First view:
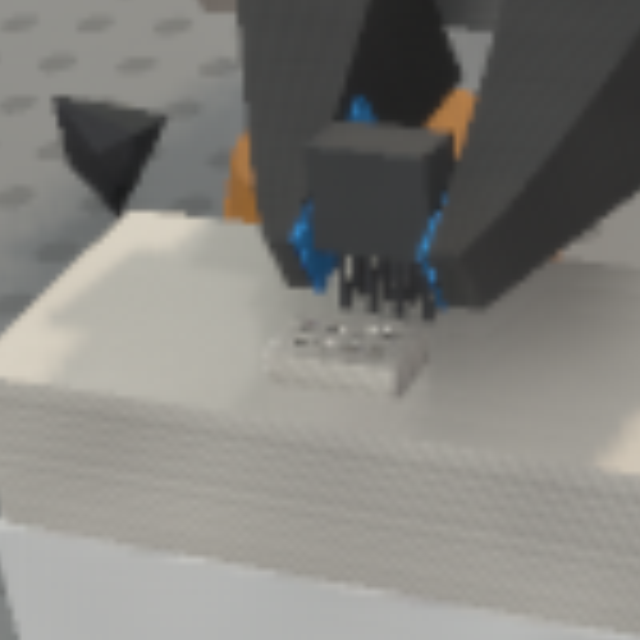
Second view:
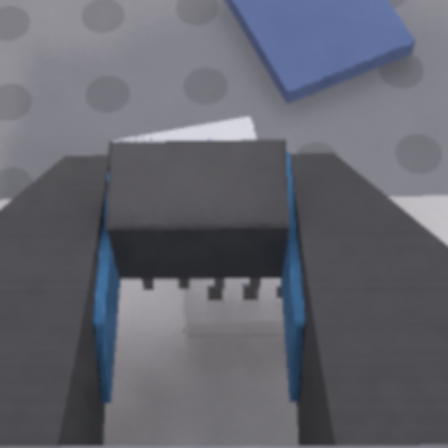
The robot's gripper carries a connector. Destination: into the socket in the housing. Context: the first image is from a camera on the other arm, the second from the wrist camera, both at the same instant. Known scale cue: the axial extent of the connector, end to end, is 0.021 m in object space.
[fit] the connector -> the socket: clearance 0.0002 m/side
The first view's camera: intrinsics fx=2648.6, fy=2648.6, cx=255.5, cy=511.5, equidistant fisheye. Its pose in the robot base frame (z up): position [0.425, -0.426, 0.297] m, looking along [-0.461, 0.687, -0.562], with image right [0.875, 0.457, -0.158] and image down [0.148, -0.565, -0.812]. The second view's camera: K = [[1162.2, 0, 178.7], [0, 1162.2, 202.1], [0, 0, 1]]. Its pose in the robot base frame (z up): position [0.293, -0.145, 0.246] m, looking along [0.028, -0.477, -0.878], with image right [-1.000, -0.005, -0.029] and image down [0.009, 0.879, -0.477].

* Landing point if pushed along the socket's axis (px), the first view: [399, 340]
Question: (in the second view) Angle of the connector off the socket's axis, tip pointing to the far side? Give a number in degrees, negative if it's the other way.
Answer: 6
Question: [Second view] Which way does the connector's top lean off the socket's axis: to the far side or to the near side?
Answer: Near side
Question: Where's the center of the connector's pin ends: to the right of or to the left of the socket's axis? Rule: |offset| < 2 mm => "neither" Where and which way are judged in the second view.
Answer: Left
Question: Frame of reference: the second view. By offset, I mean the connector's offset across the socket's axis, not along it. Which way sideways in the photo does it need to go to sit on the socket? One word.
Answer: right
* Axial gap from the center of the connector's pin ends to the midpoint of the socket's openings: 4 mm
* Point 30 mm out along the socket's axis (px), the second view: [280, 120]
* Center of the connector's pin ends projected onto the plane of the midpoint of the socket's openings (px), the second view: [202, 286]
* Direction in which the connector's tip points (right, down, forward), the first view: [0.11, 0.87, 0.49]
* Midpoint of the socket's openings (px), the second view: [266, 276]
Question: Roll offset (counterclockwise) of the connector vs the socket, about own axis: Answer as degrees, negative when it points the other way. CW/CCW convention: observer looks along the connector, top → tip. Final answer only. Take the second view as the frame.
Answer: 0
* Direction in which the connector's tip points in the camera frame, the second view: [0.03, 0.38, 0.92]
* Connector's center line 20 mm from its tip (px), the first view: [379, 148]
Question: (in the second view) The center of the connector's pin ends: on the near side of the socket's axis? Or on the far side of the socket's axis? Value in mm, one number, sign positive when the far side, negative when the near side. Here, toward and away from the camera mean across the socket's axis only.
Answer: -1
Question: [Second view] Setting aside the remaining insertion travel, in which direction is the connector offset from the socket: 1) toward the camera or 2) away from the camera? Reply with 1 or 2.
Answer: 1
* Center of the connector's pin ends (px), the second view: [201, 267]
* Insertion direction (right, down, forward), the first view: [0.16, 0.81, 0.56]
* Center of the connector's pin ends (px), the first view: [394, 308]
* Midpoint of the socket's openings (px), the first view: [344, 338]
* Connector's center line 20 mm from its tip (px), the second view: [197, 188]
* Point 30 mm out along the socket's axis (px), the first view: [306, 111]
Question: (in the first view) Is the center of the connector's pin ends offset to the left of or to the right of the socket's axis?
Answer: Right
